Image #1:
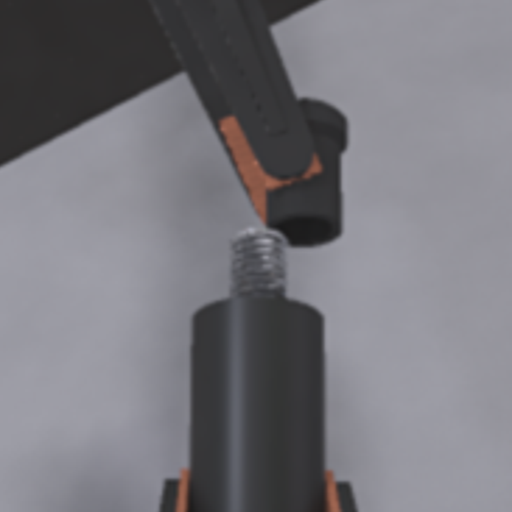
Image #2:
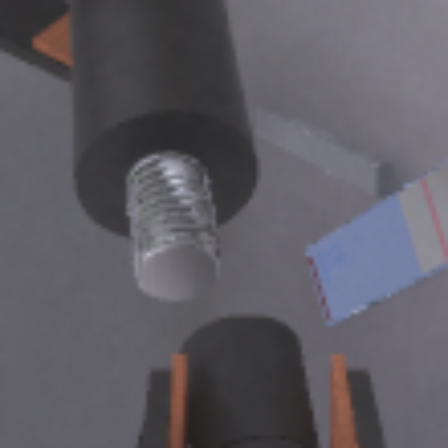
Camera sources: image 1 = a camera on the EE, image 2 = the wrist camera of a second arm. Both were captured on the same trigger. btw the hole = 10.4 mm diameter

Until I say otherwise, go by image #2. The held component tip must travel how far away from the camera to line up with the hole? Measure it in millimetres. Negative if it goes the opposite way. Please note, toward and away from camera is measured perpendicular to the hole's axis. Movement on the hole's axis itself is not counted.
9.0
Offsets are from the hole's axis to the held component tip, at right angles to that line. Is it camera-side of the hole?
Yes.
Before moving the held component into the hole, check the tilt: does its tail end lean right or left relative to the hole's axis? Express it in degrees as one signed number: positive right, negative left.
0
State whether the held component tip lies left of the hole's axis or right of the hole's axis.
Left
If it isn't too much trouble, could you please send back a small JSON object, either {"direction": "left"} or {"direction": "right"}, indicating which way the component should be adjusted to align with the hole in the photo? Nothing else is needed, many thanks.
{"direction": "right"}
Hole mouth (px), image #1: [304, 230]
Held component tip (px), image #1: [258, 240]
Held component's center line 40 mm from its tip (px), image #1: [257, 468]
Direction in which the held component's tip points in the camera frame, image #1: [0.03, -0.92, 0.39]
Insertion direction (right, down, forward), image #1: [0.02, -0.92, 0.38]
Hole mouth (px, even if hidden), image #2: [239, 354]
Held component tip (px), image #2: [178, 274]
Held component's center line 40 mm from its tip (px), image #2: [151, 46]
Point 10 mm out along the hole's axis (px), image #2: [230, 288]
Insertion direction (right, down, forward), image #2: [0.10, 0.67, -0.73]
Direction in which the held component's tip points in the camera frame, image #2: [0.10, 0.68, -0.73]
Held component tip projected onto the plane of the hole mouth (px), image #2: [182, 310]
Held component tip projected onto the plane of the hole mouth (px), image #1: [258, 213]
